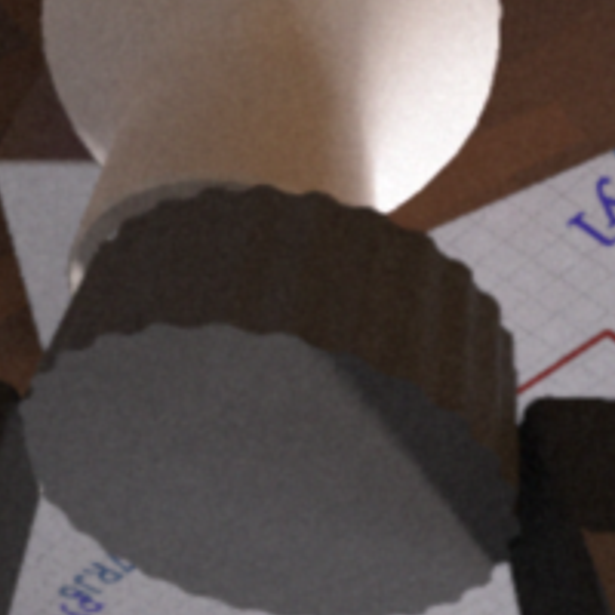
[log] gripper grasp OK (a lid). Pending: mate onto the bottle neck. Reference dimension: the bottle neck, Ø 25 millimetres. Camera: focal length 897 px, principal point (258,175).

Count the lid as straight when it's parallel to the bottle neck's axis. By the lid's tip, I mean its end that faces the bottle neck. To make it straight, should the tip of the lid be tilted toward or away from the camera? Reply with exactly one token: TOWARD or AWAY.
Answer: AWAY

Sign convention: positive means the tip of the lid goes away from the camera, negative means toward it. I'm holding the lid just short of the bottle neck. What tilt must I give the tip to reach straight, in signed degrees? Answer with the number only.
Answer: 3.5

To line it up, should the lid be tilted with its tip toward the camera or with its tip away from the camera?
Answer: Tilt it 3.5° with its tip away from the camera.

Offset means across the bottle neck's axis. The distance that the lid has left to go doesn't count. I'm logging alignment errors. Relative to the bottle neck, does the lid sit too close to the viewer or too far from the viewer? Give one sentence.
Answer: It sits too close to the viewer.

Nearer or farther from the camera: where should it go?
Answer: farther

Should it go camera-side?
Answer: No.

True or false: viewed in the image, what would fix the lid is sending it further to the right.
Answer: False

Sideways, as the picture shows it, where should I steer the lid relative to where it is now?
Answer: Further left

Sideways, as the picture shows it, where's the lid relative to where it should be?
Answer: Too far right

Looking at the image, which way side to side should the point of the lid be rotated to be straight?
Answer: Left

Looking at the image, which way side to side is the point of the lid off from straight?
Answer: Right

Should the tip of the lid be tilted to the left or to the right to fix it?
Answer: The tip should be tilted to the left.
